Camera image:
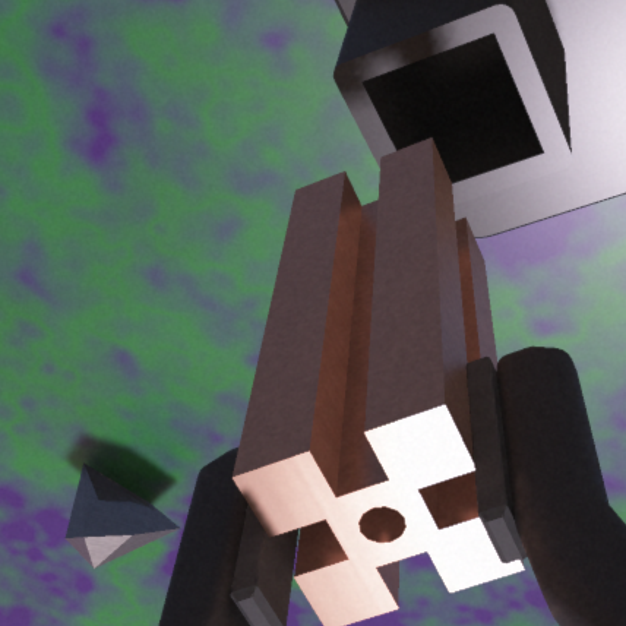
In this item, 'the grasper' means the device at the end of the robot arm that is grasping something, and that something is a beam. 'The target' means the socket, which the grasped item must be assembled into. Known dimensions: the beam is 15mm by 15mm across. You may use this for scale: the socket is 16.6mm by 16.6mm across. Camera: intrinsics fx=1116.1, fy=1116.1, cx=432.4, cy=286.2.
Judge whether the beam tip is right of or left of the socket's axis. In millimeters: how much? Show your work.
Tip at (391, 226), socket at (454, 118)
Gap along the axis ≈ 21.3 mm
Pushed straight in, it lands at (408, 127)
Its miss has a component of 43.8 px left
Scale that way ≈ 8.43 px/mm
Offset = 43.8 / 8.43 = 5.2 mm
Answer: 5.2 mm left
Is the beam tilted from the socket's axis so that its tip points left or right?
Left
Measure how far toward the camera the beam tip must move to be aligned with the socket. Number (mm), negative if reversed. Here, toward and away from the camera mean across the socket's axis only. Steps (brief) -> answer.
Tip at (391, 226), socket at (454, 118)
Gap along the axis ≈ 21.3 mm
Pushed straight in, it lands at (408, 127)
Its miss has a component of 16.2 px away from the camera
Scale that way ≈ 7.49 px/mm
Offset = 16.2 / 7.49 = 2.2 mm
Answer: 2.2
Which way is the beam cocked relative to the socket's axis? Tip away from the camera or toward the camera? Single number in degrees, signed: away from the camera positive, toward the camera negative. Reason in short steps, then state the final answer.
If it were straight, the beam would be seen about 34° from end-on
It's seen about 26° from end-on
Its tail end leans 34 - 26 = 8° toward the camera, so its tip points away from the camera
Answer: 8
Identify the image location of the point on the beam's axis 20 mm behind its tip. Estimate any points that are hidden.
(388, 324)
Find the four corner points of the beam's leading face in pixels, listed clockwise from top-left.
(295, 189), (431, 137), (484, 260), (354, 307)
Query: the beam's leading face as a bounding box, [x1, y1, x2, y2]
[295, 137, 484, 307]
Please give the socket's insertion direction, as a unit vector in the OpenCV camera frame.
[0.07, -0.59, 0.80]
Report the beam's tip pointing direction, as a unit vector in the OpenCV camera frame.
[-0.02, -0.48, 0.88]
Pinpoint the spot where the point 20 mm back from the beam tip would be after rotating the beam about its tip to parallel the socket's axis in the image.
(370, 348)
